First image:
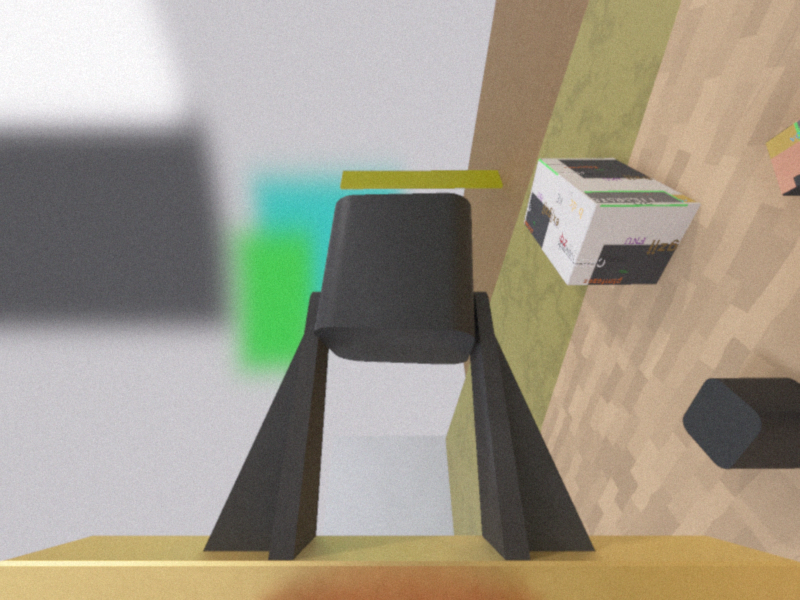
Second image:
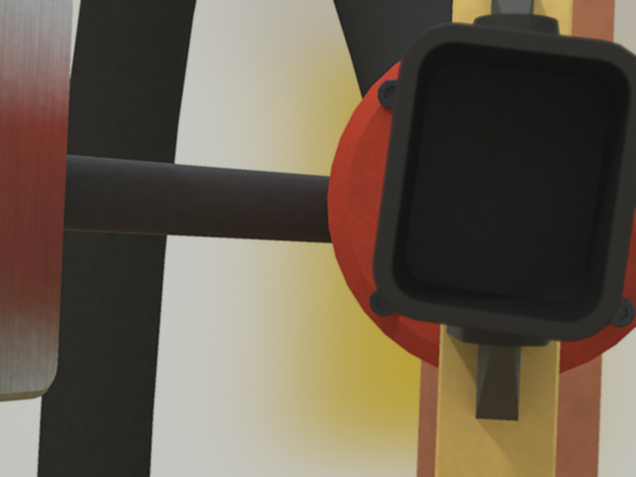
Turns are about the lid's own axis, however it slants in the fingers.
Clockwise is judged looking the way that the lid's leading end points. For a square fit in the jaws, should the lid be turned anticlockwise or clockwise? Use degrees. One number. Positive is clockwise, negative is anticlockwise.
6

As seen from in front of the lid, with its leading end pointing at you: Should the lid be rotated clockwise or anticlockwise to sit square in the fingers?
anticlockwise
